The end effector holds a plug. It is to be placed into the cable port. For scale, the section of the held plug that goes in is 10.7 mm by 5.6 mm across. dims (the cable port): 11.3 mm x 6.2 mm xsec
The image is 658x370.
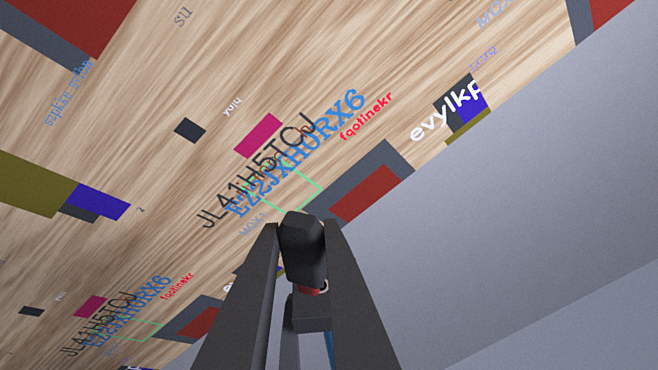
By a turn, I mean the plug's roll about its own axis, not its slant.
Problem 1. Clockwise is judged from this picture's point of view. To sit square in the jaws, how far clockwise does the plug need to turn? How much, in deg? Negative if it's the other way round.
-22
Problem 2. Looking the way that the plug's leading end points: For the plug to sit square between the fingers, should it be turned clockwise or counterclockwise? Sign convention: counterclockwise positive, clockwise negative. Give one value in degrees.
22
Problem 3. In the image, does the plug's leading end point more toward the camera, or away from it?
away
